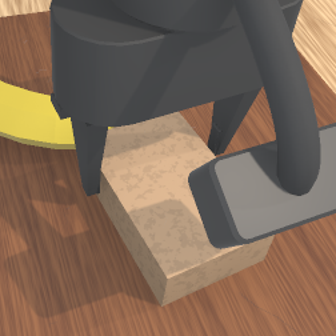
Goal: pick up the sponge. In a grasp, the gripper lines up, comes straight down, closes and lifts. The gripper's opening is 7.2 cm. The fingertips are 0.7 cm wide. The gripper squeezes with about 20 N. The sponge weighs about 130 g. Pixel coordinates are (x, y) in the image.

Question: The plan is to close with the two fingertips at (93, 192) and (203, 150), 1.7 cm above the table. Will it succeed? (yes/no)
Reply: yes
